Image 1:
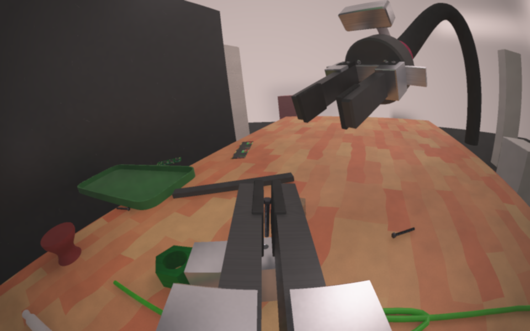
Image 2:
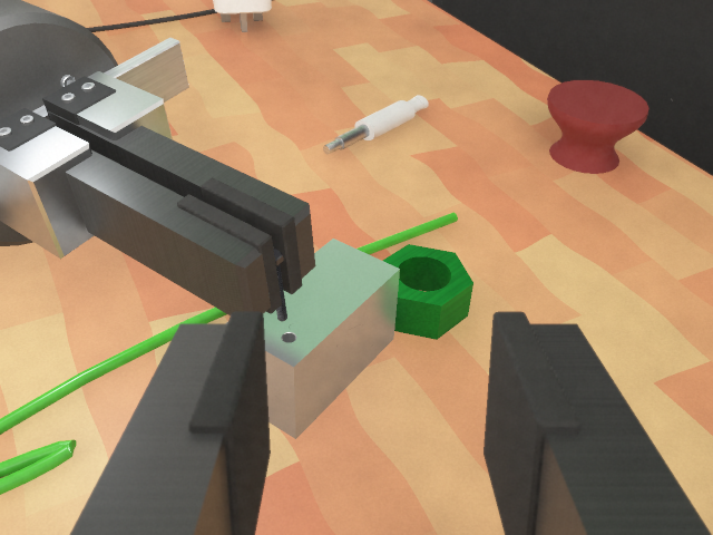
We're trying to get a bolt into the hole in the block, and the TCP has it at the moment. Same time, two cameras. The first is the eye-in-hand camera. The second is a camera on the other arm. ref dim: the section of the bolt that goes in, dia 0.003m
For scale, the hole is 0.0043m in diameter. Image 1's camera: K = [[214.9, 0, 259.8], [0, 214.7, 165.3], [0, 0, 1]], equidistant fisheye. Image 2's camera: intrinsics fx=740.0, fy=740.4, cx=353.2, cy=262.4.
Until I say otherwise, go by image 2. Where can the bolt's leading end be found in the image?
(282, 318)
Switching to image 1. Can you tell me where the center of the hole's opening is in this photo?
(265, 246)
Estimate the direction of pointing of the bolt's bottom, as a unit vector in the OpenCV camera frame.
[0.00, 0.94, 0.35]
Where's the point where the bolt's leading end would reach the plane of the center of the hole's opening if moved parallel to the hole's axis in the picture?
(268, 247)
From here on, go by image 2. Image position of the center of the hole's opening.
(289, 337)
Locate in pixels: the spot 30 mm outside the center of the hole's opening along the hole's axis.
(286, 259)
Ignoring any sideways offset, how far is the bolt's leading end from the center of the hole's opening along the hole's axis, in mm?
9.1 mm
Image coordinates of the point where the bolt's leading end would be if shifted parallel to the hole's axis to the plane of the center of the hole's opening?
(283, 340)
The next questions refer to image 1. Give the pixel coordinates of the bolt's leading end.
(266, 236)
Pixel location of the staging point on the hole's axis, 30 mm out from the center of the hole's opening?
(259, 206)
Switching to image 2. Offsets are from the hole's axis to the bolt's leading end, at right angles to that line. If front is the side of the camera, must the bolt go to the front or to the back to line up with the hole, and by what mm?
To the back, 1.0 mm.
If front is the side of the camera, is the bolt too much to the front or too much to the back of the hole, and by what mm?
Too much to the front, 1.0 mm.
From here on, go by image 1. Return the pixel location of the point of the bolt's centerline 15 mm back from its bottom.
(267, 215)
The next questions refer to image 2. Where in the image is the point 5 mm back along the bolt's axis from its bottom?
(280, 306)
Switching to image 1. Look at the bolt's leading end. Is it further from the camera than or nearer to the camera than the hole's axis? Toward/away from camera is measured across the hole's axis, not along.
nearer
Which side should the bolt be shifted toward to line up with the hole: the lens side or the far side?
the far side
